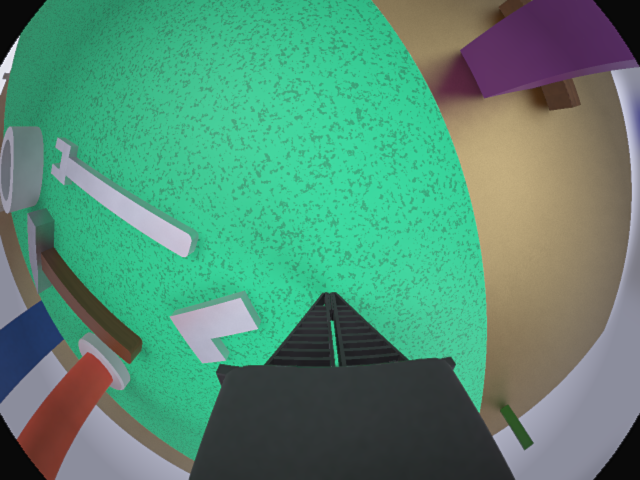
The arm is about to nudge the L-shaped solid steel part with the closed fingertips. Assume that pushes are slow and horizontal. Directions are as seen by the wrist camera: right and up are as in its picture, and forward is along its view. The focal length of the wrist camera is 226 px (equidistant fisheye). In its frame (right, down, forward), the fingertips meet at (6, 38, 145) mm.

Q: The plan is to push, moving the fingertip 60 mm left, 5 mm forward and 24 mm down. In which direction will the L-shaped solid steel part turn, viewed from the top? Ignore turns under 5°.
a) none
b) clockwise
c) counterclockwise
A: a

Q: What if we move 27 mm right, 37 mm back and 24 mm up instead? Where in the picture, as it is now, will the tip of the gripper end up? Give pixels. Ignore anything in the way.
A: (387, 267)

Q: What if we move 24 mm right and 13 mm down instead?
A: (364, 315)

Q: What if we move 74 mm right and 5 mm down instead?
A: (431, 299)

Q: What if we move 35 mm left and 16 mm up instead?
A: (275, 273)
